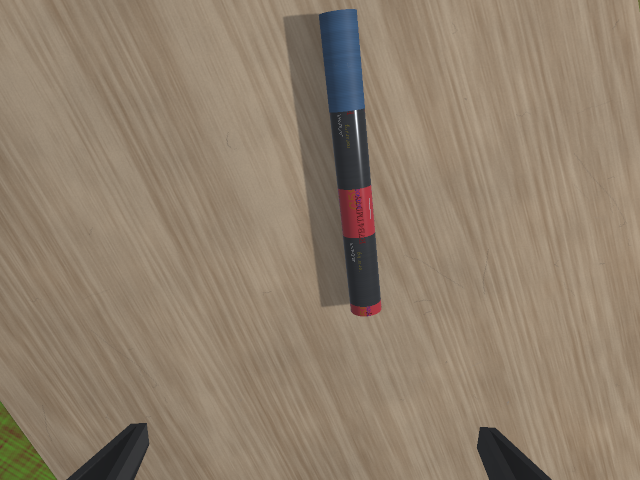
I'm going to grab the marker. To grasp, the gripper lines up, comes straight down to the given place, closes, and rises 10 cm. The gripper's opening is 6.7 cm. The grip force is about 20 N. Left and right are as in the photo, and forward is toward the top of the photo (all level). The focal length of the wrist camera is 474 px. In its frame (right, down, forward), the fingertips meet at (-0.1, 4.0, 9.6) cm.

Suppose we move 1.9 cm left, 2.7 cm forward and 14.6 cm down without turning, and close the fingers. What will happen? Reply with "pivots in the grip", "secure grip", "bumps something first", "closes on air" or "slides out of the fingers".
bumps something first

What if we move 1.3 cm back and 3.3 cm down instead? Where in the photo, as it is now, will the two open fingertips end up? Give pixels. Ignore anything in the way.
(194, 388) and (435, 391)

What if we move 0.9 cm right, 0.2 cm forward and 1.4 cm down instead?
(205, 384) and (497, 388)

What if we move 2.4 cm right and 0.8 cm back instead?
(269, 463) and (590, 467)

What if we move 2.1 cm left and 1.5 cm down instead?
(77, 388) and (366, 392)
